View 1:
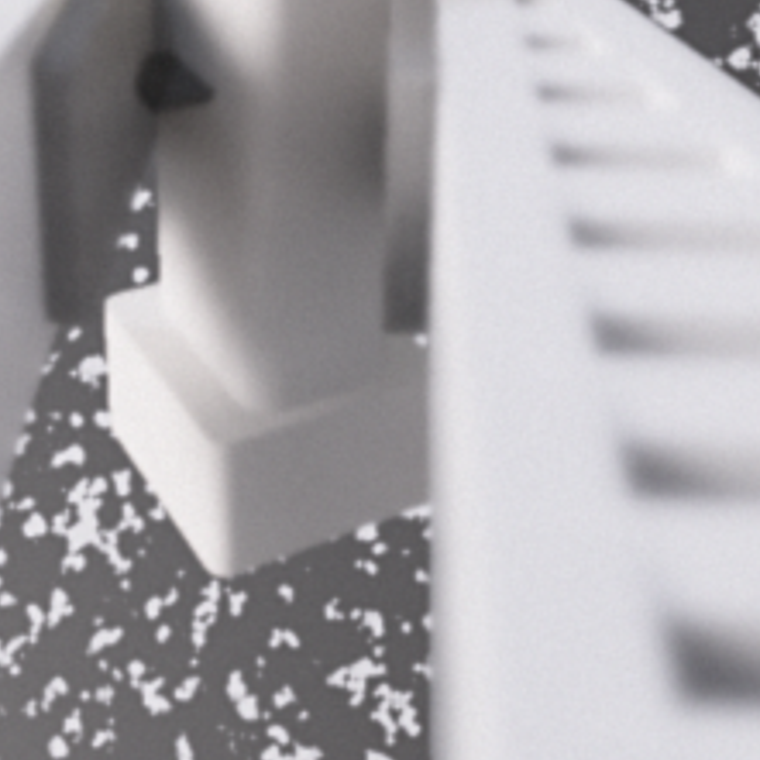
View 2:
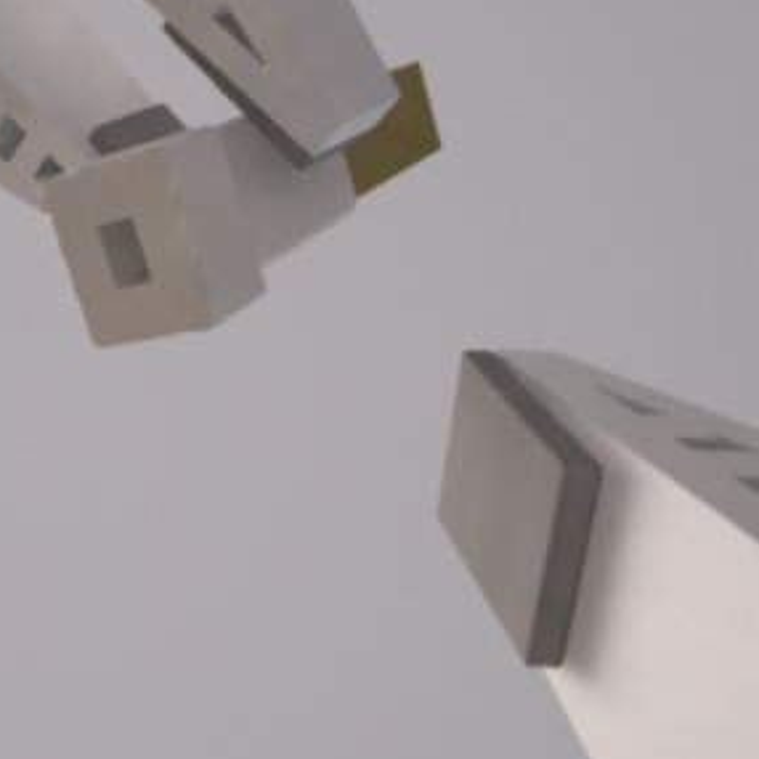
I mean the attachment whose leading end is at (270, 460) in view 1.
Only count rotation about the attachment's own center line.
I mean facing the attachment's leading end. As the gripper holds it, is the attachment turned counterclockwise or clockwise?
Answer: Clockwise
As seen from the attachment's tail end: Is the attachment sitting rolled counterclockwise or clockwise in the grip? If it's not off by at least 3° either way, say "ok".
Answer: Counterclockwise
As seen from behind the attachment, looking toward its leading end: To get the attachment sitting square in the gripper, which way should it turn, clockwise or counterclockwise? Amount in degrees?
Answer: 31° clockwise
